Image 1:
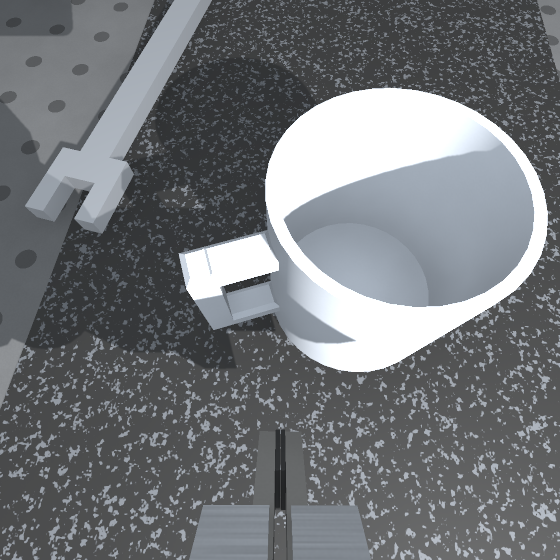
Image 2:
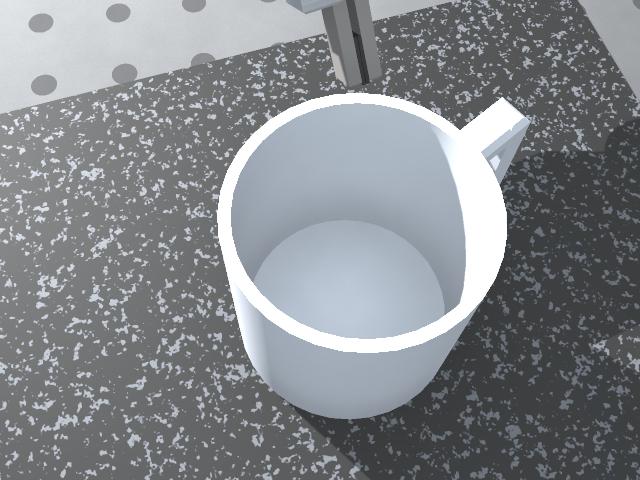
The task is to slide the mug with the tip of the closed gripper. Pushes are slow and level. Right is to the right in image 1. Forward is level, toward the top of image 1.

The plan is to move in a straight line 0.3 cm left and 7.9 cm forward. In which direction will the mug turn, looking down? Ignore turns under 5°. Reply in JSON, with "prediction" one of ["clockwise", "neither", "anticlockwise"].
{"prediction": "clockwise"}
